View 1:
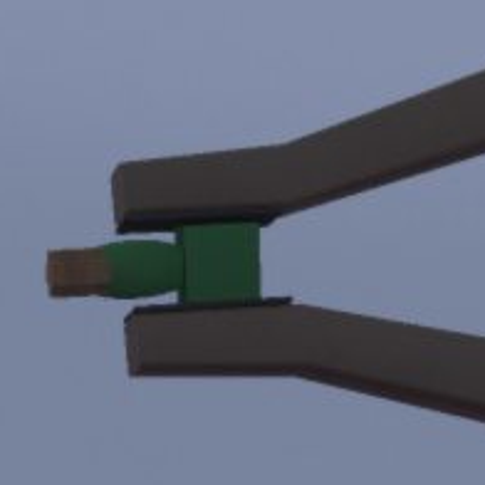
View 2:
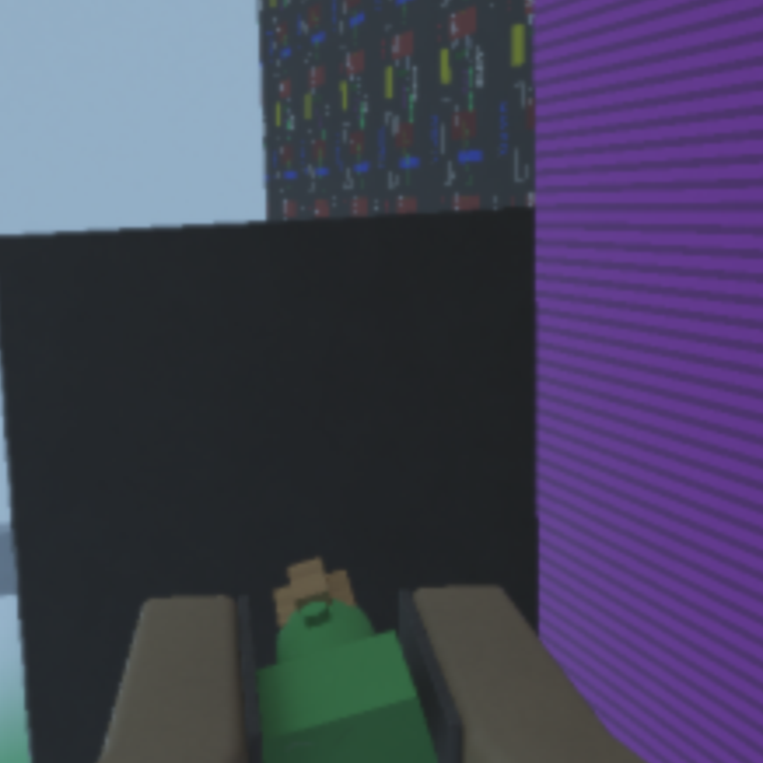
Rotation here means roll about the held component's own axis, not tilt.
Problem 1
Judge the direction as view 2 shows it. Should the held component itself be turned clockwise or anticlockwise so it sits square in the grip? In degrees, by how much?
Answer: 15 degrees clockwise
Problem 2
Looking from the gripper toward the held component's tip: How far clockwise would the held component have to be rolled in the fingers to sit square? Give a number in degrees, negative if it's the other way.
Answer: 15
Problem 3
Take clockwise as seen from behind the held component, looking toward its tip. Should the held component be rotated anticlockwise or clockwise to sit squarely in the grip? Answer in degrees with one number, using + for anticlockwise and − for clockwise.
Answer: -15
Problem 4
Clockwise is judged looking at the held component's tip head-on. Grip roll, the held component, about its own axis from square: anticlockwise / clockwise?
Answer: Clockwise
